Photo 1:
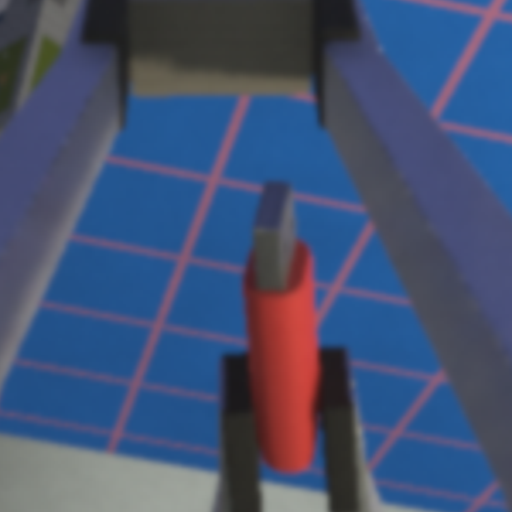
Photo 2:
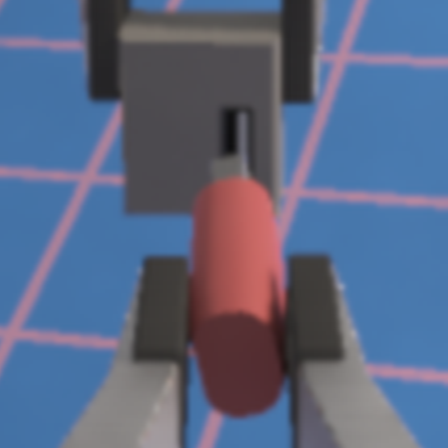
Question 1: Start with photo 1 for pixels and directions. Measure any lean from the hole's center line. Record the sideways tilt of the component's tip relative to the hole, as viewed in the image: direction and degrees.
Left, 4°
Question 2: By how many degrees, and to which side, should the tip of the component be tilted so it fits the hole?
4° to the right
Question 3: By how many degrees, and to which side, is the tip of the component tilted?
4° to the left
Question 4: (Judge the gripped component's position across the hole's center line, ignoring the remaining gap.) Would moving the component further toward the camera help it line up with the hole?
No
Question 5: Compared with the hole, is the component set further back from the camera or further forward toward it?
Further forward
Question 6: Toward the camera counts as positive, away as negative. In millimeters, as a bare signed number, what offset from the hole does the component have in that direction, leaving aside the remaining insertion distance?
2.9
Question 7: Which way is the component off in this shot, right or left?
It's off to the right.
